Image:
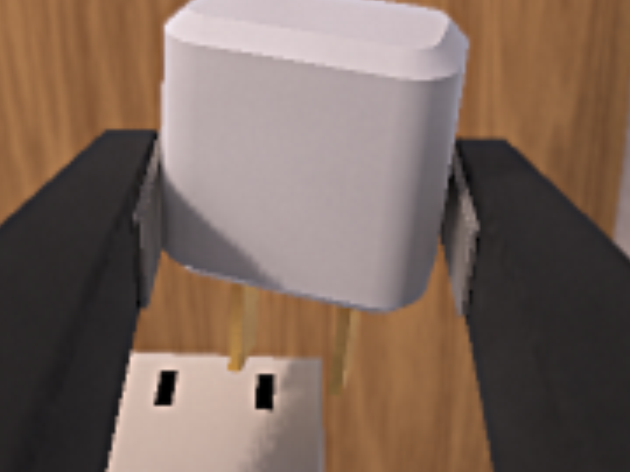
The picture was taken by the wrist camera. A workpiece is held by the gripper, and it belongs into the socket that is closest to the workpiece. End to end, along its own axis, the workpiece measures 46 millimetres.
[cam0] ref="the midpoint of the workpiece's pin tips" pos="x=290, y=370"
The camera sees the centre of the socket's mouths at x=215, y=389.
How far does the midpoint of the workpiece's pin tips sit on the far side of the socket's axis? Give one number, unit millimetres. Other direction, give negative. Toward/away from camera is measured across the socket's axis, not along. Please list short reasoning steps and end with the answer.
Leading end at x=290, y=370, socket at x=215, y=389
Gap along the axis ≈ 4.8 mm
Pushed straight in, it lands at x=290, y=399
Its miss has a component of 9.8 px towards the camera
Scale that way ≈ 5.08 px/mm
Offset = 9.8 / 5.08 = 1.9 mm
So: -1.9
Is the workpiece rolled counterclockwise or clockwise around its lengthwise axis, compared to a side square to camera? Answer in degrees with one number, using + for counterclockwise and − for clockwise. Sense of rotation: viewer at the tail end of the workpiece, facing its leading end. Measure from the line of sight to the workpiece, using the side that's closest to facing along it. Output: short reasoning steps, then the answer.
Across its leading end, its midline runs from x=236, y=357 to x=346, y=383
Square to the camera, that would run from x=233, y=365 to x=348, y=374
So it's rolled about 13° clockwise
So: -13
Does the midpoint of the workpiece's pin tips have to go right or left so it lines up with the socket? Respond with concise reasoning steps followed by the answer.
Leading end at x=290, y=370, socket at x=215, y=389
Gap along the axis ≈ 4.8 mm
Pushed straight in, it lands at x=290, y=399
Its miss has a component of 74.6 px right
Scale that way ≈ 7.87 px/mm
Offset = 74.6 / 7.87 = 9.5 mm
So: Left
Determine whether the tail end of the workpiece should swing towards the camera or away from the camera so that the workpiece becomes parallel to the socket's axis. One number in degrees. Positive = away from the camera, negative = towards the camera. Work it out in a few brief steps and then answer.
If it were straight, the workpiece would be seen about 51° from end-on
It's seen about 51° from end-on
Its tail end leans 51 - 51 = 0°
So: 0
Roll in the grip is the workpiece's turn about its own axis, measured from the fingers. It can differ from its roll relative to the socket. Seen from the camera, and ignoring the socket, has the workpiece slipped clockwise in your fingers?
Yes
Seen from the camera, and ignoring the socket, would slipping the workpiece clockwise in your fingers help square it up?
No
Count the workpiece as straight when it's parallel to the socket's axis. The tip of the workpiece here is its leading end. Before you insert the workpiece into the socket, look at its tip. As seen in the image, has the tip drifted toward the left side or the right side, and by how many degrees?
The left side, 3 degrees
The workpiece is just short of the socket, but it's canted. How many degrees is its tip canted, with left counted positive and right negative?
+3°
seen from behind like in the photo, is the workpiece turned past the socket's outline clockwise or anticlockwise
clockwise
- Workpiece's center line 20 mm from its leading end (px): x=302, y=233
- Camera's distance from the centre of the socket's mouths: 12.7 cm
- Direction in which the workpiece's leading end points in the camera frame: [-0.07, 0.90, 0.43]
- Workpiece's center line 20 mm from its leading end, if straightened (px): x=294, y=233
